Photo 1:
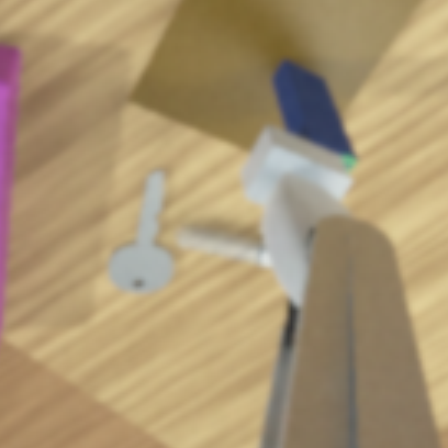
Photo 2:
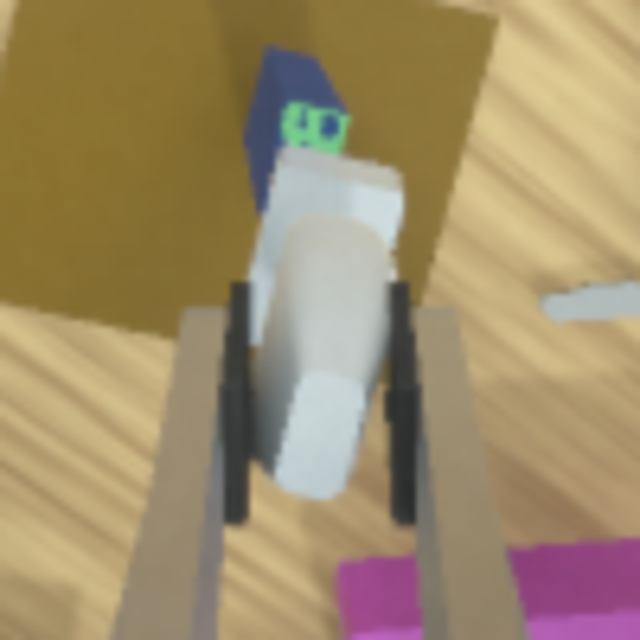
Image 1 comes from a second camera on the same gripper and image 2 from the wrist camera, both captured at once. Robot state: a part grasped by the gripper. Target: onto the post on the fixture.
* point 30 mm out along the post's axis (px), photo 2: [323, 224]

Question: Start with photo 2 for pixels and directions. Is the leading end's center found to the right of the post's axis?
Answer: yes
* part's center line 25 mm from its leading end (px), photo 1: [307, 214]
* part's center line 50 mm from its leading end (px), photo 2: [320, 381]
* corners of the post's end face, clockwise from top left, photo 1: [310, 139], [358, 160], [342, 183], [294, 163]
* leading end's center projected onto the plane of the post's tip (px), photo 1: [290, 162]

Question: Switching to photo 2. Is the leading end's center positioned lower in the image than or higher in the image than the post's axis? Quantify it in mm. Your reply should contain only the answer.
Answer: lower, 9.7 mm

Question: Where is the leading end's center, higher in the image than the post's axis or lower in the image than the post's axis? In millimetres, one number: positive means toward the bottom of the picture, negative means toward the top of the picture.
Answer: 9.7
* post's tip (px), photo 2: [303, 165]
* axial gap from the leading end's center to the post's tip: 1.2 mm
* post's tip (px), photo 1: [326, 161]
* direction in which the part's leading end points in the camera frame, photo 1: [-0.21, -0.47, 0.86]
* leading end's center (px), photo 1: [291, 165]
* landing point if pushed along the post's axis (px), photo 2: [319, 236]

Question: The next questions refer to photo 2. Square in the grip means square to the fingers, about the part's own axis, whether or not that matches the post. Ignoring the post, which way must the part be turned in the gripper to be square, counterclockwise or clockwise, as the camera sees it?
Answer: It must be turned counterclockwise in the gripper.

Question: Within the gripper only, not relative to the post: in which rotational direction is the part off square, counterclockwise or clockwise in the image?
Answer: Clockwise

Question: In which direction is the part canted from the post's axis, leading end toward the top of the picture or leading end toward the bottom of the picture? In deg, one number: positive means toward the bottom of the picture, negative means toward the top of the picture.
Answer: -1

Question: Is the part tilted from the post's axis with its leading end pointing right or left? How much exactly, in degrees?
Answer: right, 5°

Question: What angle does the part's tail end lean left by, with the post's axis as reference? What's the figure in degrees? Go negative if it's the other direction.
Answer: 5
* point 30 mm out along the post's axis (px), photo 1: [350, 229]
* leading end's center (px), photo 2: [320, 239]

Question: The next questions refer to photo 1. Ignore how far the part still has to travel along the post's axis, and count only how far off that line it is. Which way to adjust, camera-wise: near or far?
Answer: Far.
